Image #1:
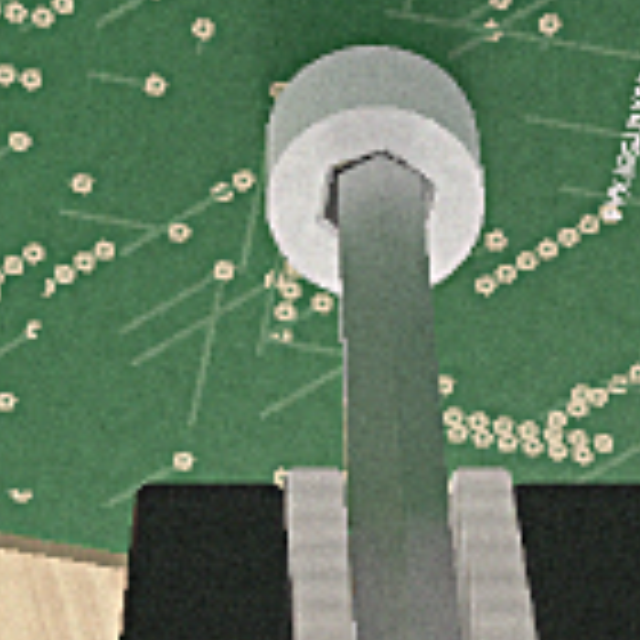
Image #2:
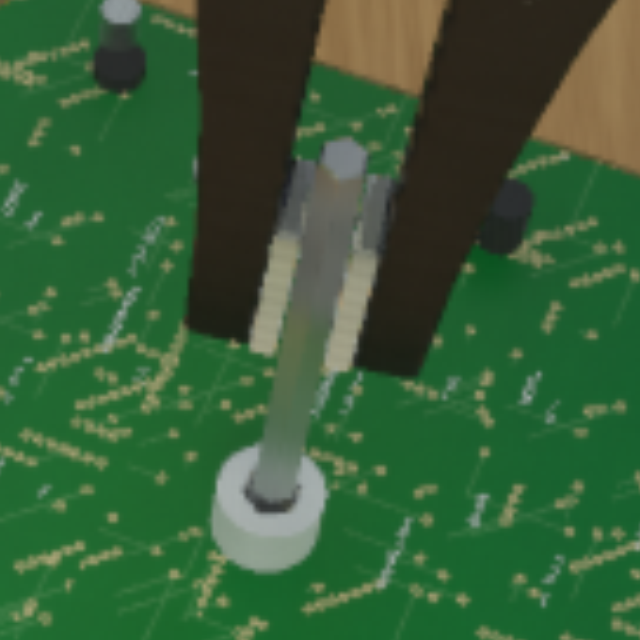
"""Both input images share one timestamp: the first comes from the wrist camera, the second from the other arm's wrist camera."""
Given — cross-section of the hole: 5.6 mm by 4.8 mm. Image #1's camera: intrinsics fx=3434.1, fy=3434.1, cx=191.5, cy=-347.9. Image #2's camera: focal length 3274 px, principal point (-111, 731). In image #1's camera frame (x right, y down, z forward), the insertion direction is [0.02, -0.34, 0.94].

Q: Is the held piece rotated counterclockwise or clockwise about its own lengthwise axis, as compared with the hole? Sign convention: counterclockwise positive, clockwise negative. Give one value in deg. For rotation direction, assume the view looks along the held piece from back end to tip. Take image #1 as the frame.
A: 10
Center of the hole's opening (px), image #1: (375, 204)
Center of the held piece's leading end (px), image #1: (379, 194)
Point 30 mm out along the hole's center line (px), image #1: (396, 553)
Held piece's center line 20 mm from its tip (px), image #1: (392, 411)
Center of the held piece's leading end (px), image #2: (274, 484)
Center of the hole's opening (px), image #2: (271, 490)
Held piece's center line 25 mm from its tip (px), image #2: (304, 344)
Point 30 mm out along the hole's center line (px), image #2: (307, 321)
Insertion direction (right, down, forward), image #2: [-0.01, 0.45, 0.89]
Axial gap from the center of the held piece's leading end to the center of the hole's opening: 0.2 mm
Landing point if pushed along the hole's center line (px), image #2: (274, 485)
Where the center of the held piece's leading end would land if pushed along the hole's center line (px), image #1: (379, 192)
